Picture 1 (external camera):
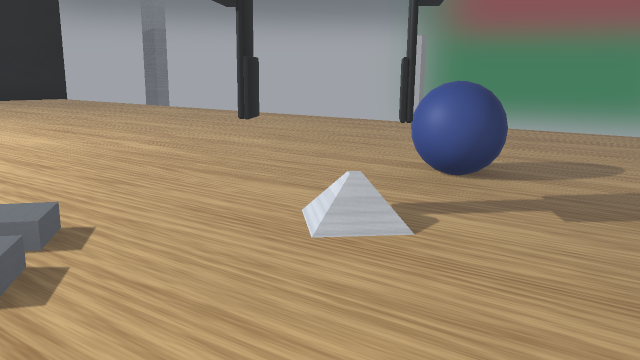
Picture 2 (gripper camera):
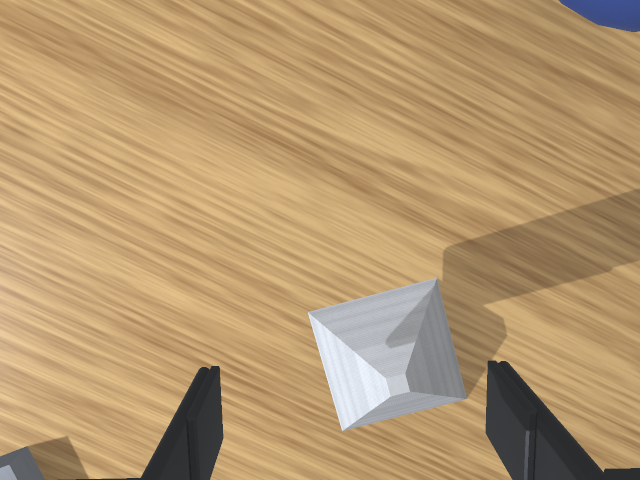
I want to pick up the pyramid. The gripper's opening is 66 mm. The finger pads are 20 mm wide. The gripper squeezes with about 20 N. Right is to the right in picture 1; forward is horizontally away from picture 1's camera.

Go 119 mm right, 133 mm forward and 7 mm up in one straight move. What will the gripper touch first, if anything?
The ball
